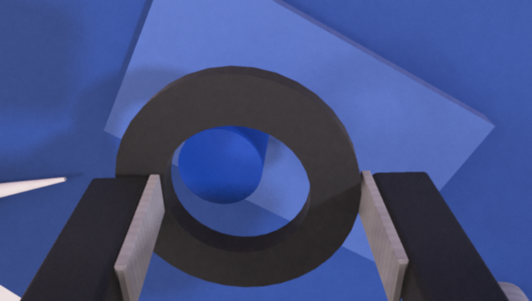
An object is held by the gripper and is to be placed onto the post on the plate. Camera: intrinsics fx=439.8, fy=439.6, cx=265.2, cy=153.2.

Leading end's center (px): [239, 179]
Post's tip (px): [219, 168]
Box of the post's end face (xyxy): [177, 129, 262, 203]
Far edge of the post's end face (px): [209, 201]
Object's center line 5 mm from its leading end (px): [236, 191]
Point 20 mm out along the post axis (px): [203, 213]
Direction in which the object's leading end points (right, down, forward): [0.08, -0.45, 0.89]
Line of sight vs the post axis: 30.5°
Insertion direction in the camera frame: [0.08, -0.45, 0.89]
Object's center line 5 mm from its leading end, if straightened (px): [236, 191]
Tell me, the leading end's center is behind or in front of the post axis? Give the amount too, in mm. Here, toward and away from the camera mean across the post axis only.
4.5 mm in front
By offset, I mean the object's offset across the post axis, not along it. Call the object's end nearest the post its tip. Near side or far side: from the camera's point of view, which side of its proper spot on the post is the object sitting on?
Near side
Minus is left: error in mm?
5.4 mm
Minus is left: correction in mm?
-5.4 mm
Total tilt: 0.0°
